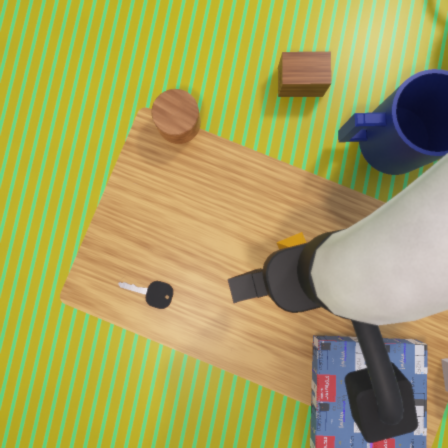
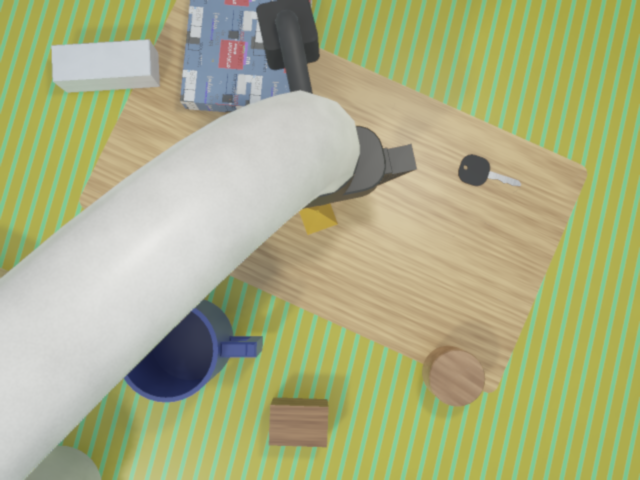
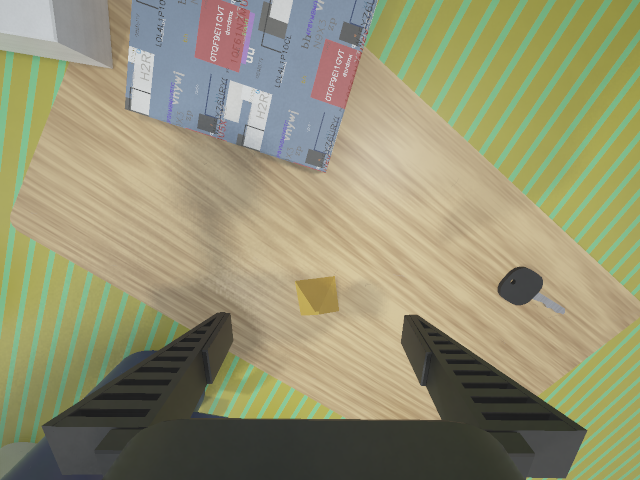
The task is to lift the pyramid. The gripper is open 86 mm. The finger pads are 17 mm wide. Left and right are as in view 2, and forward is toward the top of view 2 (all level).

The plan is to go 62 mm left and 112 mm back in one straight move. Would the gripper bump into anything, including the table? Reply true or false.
true
